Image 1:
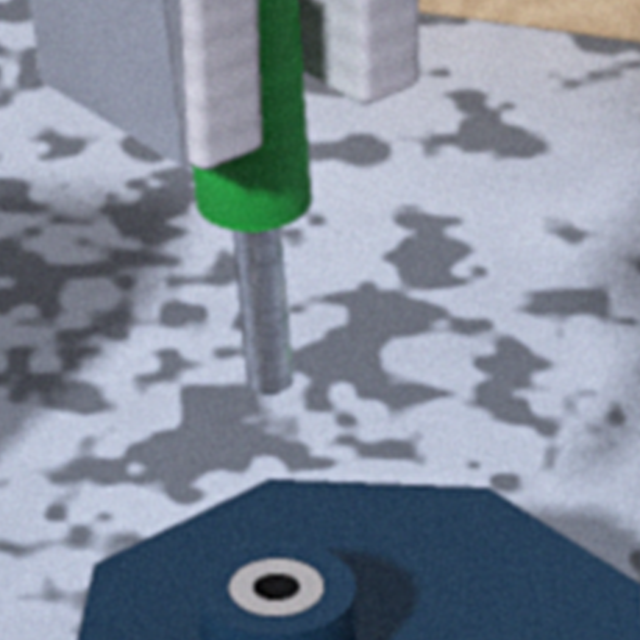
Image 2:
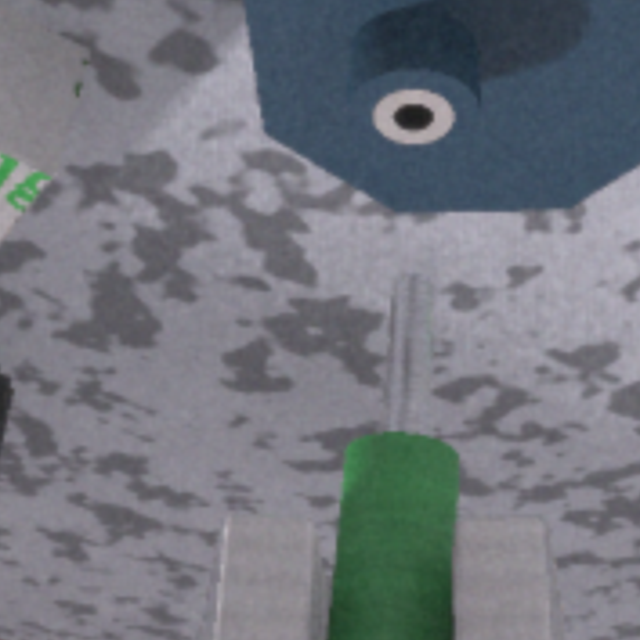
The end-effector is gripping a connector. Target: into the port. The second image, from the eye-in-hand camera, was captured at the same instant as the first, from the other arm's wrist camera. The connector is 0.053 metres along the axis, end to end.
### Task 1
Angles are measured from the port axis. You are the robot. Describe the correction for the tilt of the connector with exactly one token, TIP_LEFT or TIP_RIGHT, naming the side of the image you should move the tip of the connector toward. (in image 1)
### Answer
TIP_LEFT
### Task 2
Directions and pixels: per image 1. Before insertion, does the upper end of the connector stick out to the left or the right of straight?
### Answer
left
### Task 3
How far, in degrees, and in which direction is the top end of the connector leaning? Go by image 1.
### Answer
2.5° to the left
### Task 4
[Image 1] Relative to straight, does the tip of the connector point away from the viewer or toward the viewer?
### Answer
away
